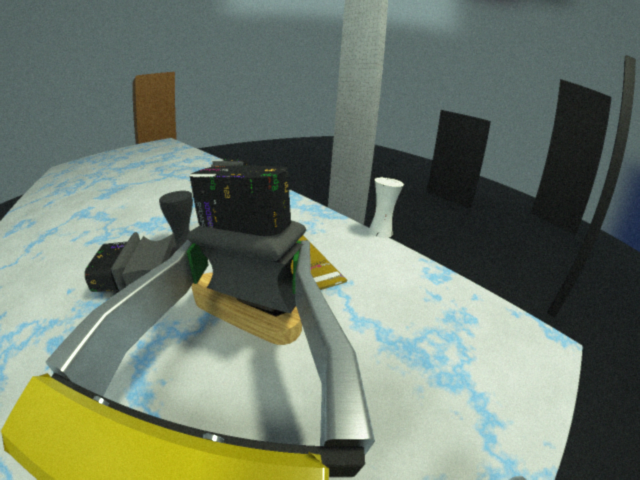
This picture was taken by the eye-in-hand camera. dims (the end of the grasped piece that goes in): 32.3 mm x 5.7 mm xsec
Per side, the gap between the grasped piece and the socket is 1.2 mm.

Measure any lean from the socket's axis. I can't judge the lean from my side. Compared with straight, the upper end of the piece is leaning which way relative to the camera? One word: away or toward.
away
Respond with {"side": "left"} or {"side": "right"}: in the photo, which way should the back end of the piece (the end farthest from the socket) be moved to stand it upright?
{"side": "right"}
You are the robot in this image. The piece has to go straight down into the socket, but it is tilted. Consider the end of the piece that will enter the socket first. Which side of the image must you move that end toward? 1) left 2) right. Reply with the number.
1
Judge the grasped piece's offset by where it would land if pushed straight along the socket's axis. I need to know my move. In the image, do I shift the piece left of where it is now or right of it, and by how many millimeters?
Right of it, 2.5 mm
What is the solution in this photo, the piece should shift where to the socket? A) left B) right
B
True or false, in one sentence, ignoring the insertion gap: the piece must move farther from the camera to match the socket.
True, it must move farther from the camera.
